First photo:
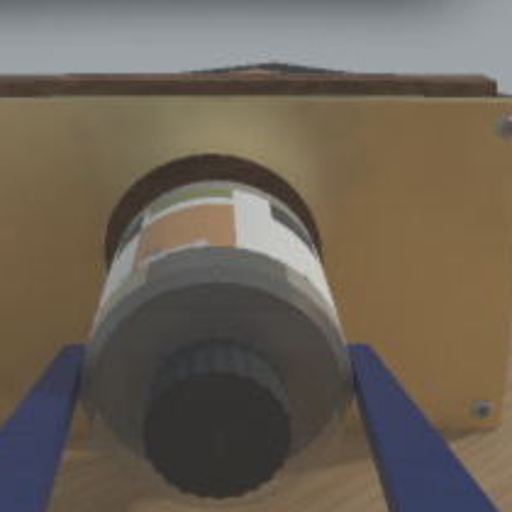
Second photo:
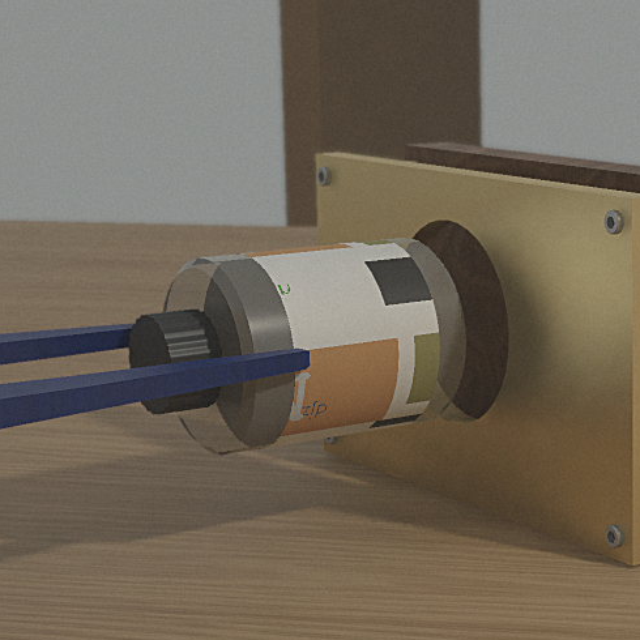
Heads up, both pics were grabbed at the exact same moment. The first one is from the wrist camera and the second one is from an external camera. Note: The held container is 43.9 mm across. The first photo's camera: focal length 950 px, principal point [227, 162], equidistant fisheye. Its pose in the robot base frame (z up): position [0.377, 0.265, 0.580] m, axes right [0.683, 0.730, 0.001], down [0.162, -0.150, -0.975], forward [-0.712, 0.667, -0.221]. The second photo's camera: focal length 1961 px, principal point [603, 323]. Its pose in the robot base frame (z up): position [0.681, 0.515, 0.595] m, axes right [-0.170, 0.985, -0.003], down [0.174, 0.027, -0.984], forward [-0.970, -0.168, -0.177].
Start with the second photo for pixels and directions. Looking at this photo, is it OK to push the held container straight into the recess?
Yes. It's lined up and straight, so push it straight in.
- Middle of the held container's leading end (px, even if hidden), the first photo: [216, 278]
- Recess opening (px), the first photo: [211, 262]
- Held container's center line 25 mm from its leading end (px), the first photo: [216, 323]
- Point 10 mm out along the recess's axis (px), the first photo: [211, 277]
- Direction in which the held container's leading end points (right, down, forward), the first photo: [-0.01, -0.22, 0.98]
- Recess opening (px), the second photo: [449, 322]
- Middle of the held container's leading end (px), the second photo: [419, 329]
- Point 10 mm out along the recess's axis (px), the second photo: [414, 326]
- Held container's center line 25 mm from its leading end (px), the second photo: [327, 341]
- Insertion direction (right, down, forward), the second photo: [0.79, -0.11, 0.60]
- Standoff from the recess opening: 9.3 mm
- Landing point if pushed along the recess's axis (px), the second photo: [452, 324]
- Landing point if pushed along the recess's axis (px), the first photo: [216, 264]
